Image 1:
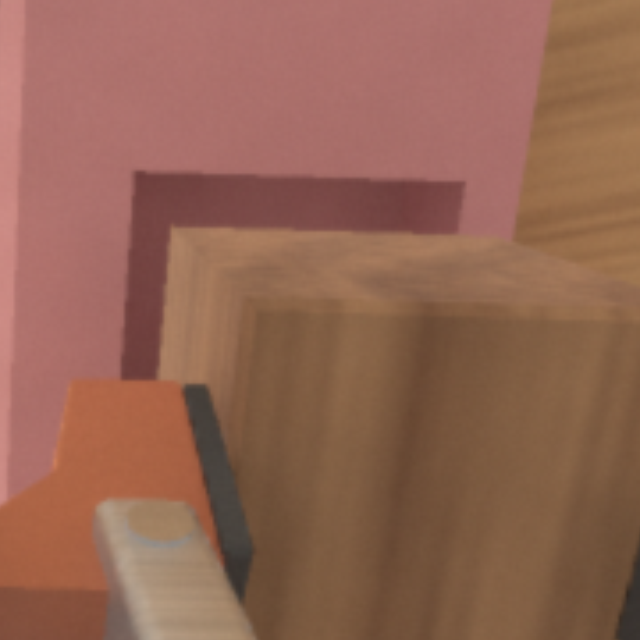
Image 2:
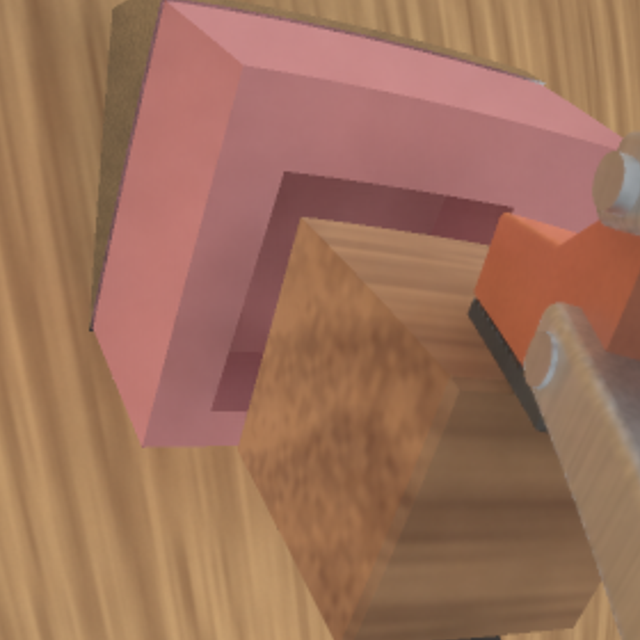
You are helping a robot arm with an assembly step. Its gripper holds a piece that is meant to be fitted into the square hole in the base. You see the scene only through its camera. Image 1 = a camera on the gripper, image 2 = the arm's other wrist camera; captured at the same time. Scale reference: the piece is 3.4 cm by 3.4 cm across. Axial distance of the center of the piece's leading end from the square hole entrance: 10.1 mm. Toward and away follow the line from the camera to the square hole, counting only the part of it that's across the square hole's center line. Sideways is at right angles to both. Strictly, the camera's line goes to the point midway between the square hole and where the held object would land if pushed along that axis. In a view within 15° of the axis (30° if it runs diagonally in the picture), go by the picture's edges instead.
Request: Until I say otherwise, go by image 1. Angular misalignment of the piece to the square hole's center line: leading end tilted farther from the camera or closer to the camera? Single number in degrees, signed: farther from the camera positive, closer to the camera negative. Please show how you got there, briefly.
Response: If it were straight, the piece would be seen about 24° from end-on
It's seen about 22° from end-on
Its rear end leans 24 - 22 = 2° closer to the camera, so its leading end points farther from the camera
Final answer: 2
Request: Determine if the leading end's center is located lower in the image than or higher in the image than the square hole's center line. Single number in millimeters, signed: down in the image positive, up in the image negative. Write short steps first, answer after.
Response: Leading end at (310, 387), square hole at (283, 346)
Gap along the axis ≈ 10.1 mm
Pushed straight in, it lands at (280, 370)
Its miss has a component of 22.2 px down in the image
Scale that way ≈ 8.71 px/mm
Offset = 22.2 / 8.71 = 2.5 mm
Final answer: 2.5
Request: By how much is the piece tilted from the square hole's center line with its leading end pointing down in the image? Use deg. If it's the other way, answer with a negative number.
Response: -6
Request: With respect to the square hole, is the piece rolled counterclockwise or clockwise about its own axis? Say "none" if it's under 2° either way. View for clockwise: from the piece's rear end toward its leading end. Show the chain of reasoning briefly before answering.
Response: Across its leading end, its midline runs from (292, 523) to (330, 238)
Matched to the square hole, that would run from (291, 523) to (331, 238)
So it's rolled about 0°
Final answer: none
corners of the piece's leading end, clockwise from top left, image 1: (177, 234), (484, 243), (431, 527), (152, 519)
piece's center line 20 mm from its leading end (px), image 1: (365, 444)
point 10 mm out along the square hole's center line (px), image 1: (313, 362)
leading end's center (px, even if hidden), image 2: (379, 345)
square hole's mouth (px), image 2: (364, 307)
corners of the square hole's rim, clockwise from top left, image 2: (284, 171), (514, 207), (422, 412), (210, 411)
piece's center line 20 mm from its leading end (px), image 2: (448, 428)
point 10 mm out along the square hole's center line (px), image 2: (396, 346)
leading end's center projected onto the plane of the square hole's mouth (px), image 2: (348, 305)
